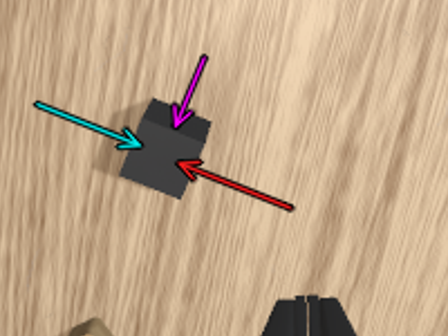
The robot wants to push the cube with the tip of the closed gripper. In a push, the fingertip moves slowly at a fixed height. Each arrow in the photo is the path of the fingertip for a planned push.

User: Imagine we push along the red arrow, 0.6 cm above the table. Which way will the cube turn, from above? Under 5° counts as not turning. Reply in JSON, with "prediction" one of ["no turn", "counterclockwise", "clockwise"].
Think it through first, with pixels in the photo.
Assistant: The push goes from (290, 208) to (179, 163).
In the photo, it goes mostly left.
The center of mass is at (166, 147). Projected to the push's height, it's at (169, 140).
The push's line passes below the center of mass.
Pushing left, below the center of mass, turns it clockwise.
Answer: {"prediction": "clockwise"}
